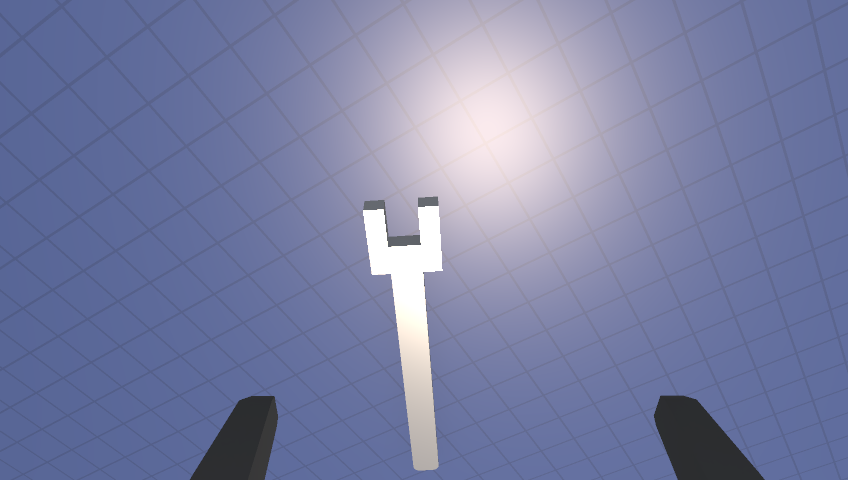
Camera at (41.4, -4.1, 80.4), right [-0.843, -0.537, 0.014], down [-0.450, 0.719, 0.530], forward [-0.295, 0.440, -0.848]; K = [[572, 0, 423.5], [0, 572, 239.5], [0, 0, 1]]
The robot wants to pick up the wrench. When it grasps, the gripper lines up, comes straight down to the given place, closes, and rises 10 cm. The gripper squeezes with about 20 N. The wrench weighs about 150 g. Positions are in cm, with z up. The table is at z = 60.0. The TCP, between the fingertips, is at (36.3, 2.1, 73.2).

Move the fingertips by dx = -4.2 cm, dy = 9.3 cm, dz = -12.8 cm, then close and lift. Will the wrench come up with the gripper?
Yes.
